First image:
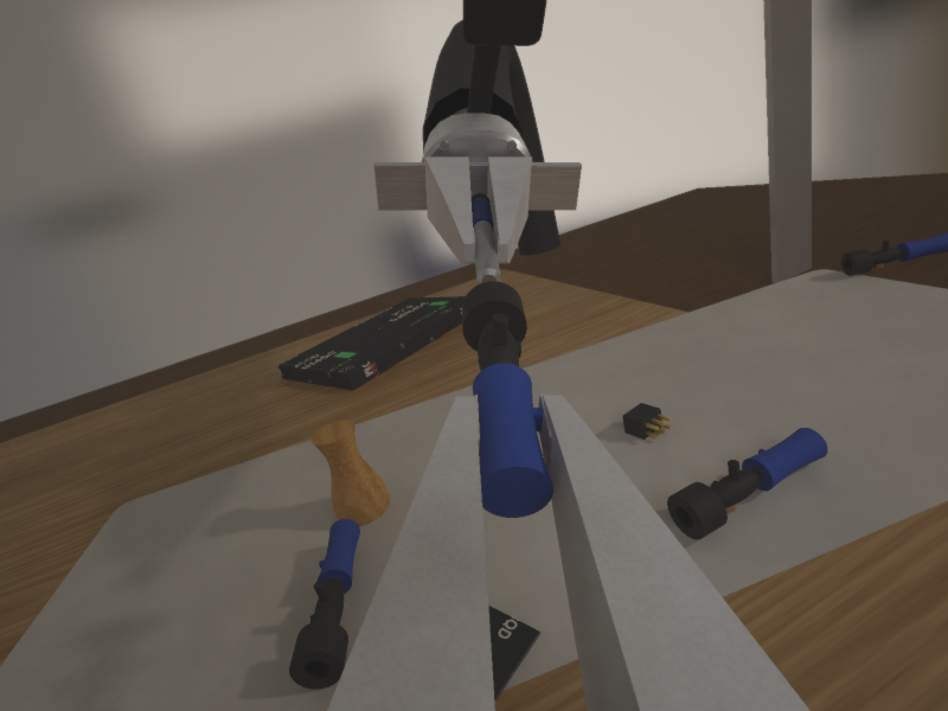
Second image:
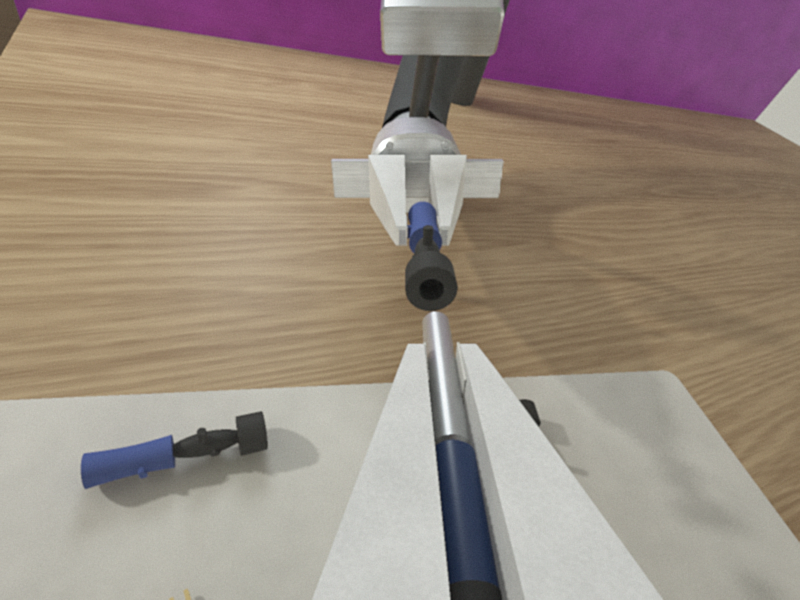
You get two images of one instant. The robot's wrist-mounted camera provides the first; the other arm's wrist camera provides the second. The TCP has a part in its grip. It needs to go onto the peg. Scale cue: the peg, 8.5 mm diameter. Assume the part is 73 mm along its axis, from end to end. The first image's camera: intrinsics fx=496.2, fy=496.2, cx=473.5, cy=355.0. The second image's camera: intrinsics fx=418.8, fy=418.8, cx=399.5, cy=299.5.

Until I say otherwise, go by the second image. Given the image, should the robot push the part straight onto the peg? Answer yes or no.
Yes. It's lined up and straight, so slide it straight on.
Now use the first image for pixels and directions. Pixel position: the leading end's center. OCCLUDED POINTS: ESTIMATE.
(492, 308)
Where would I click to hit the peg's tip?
(488, 281)
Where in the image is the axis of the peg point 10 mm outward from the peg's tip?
(490, 295)
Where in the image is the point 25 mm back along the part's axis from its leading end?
(497, 353)
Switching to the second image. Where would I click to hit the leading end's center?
(431, 289)
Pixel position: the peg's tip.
(435, 320)
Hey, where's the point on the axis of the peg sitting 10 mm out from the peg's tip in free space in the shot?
(433, 303)
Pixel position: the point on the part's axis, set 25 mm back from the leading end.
(427, 258)
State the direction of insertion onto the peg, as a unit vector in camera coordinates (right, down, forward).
[0.00, 0.53, -0.85]
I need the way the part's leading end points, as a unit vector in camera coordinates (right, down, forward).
[0.00, 0.54, -0.84]
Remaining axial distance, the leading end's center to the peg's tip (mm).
18.8 mm
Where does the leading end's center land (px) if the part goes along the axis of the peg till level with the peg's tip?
(435, 320)
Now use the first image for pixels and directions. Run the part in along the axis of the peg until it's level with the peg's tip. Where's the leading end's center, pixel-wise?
(488, 281)
